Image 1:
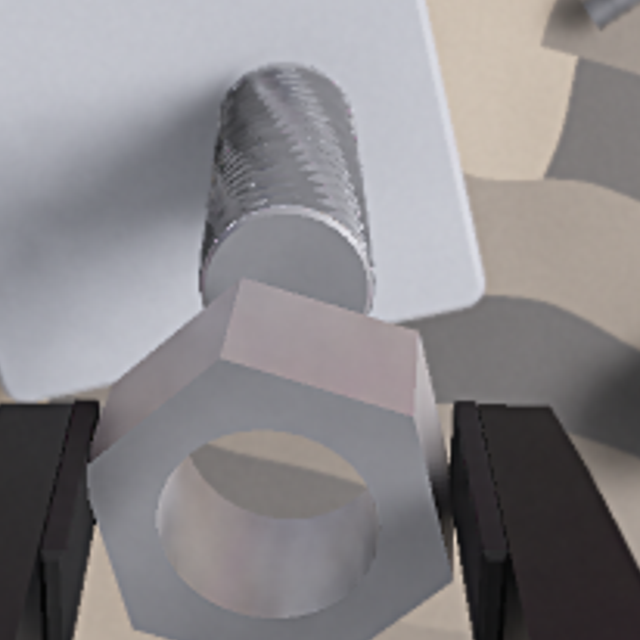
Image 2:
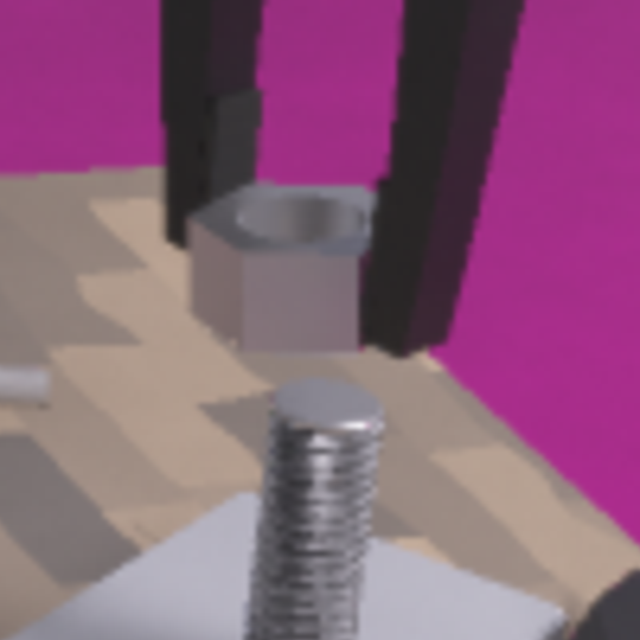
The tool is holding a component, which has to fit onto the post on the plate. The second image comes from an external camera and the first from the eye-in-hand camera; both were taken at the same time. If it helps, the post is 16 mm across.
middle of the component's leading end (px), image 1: (285, 433)
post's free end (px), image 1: (286, 289)
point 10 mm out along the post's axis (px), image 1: (286, 337)
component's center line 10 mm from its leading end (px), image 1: (273, 500)
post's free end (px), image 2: (327, 401)
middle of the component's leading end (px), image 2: (302, 317)
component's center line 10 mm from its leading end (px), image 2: (302, 244)
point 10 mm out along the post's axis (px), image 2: (336, 333)
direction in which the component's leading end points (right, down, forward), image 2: [-0.03, 0.86, 0.50]
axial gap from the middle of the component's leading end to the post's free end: 14 mm
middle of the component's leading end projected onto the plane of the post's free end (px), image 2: (291, 413)
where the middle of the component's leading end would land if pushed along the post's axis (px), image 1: (285, 359)

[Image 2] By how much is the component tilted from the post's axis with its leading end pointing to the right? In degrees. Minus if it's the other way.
6

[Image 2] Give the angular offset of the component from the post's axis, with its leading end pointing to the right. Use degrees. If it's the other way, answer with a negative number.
6

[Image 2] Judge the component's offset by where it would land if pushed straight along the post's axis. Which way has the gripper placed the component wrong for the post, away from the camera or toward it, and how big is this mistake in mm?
Toward the camera, 5 mm.

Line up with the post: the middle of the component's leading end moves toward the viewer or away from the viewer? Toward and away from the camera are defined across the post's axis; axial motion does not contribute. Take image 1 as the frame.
toward
